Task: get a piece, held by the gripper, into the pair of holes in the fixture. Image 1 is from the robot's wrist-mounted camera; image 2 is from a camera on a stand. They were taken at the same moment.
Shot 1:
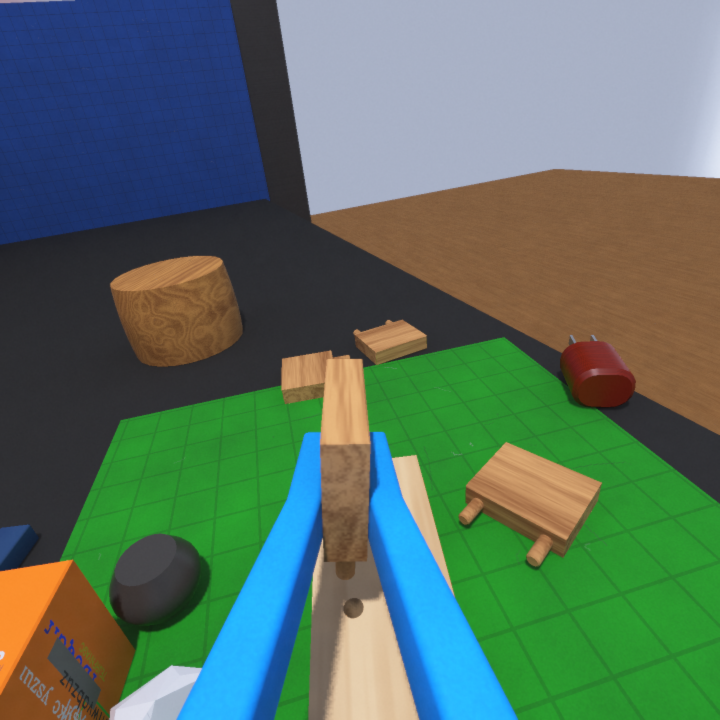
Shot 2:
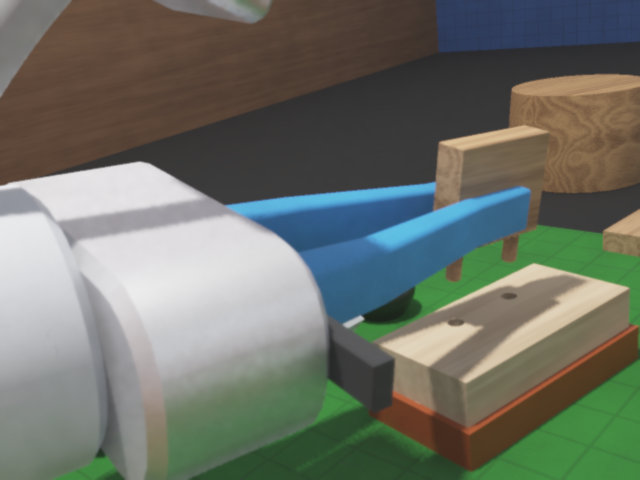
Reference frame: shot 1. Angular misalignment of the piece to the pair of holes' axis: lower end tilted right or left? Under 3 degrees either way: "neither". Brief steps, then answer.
Lower end at [345, 531]
50 mm back along its center line: [344, 394]
If it were straight, that would be at [321, 403]
The difference has a component of 24.9 px right
At about 3.78 px/mm, that's 24.9 / 3.78 = 6.6 mm
Its back end leans asin(6.6 / 50) = 8° that way, so its lower end points left
=> left
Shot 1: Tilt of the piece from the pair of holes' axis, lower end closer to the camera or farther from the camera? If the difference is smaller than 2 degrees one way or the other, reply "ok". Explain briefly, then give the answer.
If it were straight, the piece would be seen about 40° from end-on
It's seen about 43° from end-on
Its back end leans 43 - 40 = 3° farther from the camera, so its lower end points closer to the camera
=> closer
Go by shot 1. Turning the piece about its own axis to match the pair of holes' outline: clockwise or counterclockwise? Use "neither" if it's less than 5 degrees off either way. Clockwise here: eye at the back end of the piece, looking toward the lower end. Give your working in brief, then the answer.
Across its lower end, its midline runs from [336, 531] to [353, 531]
Matched to the pair of holes, that would run from [336, 531] to [353, 530]
So it's rolled about 2° clockwise
=> neither
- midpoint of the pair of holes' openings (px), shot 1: [351, 563]
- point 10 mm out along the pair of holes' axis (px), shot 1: [347, 543]
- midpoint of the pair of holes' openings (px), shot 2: [483, 309]
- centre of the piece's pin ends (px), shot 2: [481, 269]
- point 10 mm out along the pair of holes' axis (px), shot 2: [482, 284]
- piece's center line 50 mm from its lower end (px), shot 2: [496, 137]
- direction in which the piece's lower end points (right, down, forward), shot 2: [-0.02, 0.93, 0.38]
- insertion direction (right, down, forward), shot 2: [0.11, 0.94, 0.32]
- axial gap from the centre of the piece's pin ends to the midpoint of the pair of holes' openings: 16.1 mm
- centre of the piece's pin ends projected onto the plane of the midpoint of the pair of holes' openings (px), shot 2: [483, 308]
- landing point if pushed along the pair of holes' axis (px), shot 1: [351, 563]
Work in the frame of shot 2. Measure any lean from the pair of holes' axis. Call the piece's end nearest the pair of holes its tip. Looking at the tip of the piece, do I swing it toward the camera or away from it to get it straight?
Toward
